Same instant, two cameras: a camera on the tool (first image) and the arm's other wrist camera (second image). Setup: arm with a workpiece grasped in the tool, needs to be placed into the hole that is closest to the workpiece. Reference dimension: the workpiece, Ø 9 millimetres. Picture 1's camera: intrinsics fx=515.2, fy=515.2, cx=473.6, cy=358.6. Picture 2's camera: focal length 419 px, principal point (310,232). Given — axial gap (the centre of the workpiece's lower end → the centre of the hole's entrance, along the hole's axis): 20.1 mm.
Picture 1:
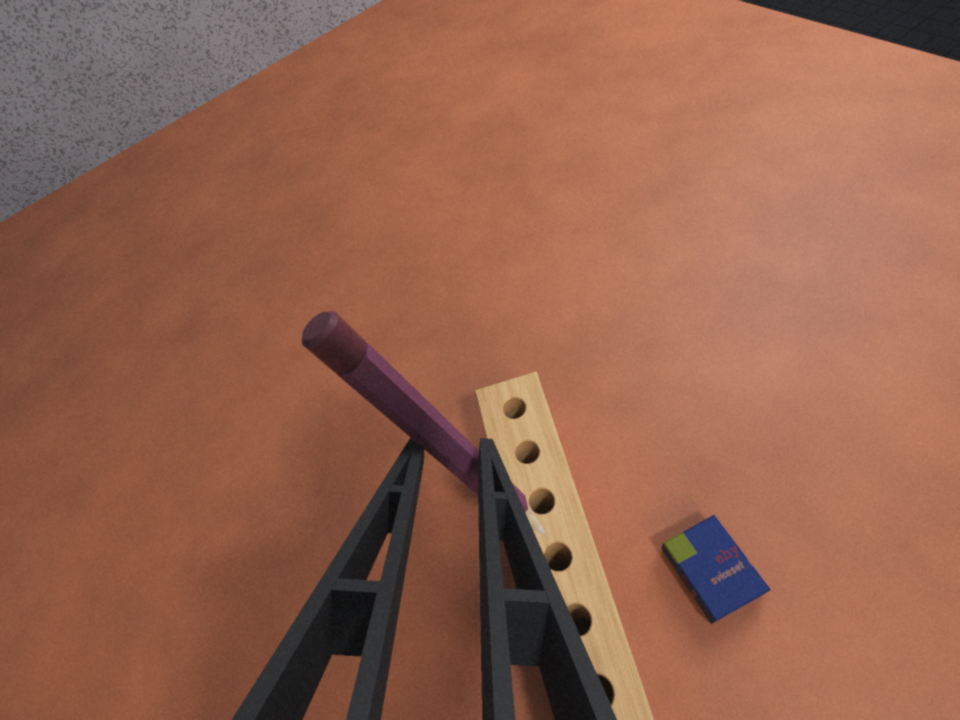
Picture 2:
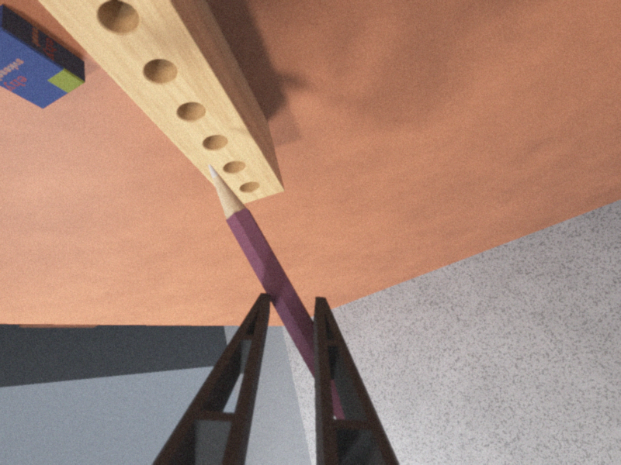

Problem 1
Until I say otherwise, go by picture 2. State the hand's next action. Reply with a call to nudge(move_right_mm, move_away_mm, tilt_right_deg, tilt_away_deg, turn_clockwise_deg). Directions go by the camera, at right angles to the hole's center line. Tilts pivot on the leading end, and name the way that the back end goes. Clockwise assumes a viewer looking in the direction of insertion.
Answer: nudge(-2.8, -3.2, -18, -7, 0)
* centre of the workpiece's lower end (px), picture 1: (543,532)
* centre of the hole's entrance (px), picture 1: (557,556)
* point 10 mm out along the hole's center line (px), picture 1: (554,550)
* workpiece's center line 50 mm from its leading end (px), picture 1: (463,460)
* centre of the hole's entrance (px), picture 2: (191,112)
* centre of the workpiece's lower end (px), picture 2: (209,165)
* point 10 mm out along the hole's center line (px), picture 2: (195,135)
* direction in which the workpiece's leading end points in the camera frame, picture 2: [-0.50, -0.85, 0.18]
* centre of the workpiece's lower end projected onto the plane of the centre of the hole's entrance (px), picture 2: (201,117)
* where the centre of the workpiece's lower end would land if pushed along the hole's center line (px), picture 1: (550,546)
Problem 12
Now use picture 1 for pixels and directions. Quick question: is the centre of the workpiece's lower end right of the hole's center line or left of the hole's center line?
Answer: left
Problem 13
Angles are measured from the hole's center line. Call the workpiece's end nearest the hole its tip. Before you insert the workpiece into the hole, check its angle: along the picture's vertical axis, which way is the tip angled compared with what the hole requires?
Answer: Down
